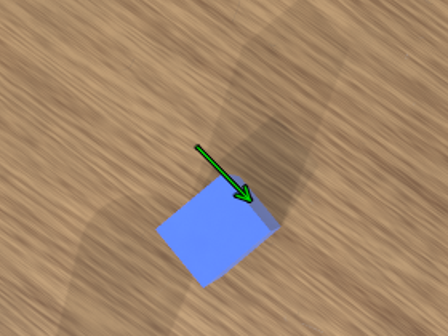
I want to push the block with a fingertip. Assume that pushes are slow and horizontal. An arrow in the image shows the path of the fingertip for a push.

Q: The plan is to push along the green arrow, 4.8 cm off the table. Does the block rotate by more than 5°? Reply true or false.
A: true
